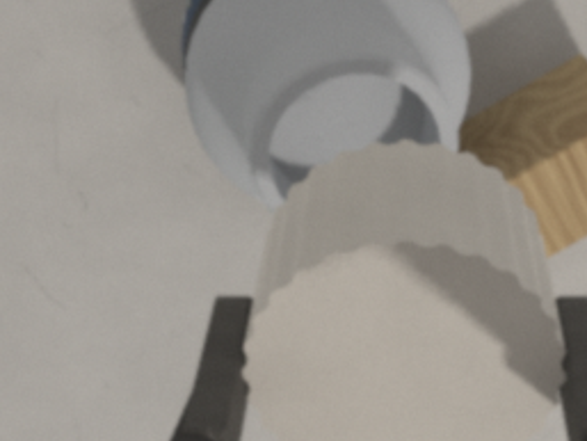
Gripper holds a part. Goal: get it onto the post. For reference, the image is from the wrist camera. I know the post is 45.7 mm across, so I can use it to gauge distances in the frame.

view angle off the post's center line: 28.7°
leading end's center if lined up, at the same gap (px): (394, 261)
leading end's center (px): (404, 263)
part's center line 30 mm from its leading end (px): (404, 371)
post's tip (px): (356, 155)
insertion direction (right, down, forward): [-0.20, -0.51, 0.83]
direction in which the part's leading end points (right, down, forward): [0.00, -0.55, 0.84]
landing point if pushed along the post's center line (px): (364, 157)
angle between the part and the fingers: 0.0°
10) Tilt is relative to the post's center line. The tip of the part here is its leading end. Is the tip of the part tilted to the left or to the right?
The tip is tilted to the right.
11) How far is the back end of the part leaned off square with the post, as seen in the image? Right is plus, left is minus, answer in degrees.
-11.6°
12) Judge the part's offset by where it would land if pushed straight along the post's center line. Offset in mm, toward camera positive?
-1.3 mm
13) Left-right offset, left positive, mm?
-1.5 mm
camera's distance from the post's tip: 22.9 cm
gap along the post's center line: 42.7 mm
